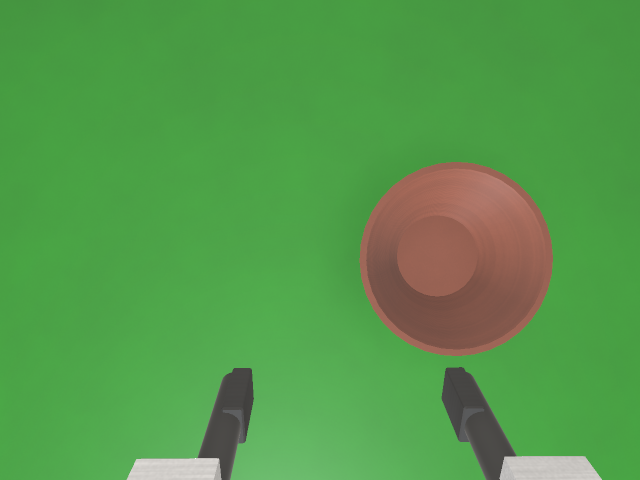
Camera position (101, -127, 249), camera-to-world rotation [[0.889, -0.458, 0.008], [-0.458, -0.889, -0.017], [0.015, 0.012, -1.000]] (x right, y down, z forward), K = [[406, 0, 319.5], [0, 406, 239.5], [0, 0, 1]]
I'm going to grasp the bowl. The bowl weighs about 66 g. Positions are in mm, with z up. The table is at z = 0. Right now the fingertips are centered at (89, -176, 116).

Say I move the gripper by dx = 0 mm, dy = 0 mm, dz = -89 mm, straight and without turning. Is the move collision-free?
No
